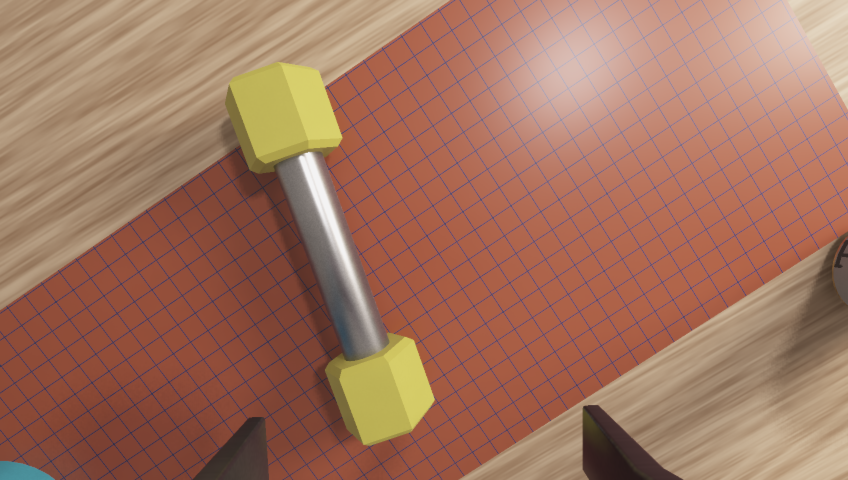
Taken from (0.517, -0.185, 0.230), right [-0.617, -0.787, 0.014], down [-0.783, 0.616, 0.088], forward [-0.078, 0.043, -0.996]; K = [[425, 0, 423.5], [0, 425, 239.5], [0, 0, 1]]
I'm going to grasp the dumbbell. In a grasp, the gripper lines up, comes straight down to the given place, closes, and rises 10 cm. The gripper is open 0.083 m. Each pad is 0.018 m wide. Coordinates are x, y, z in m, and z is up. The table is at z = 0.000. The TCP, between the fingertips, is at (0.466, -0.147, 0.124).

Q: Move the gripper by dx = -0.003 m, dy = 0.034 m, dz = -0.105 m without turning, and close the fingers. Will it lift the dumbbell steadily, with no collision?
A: No.
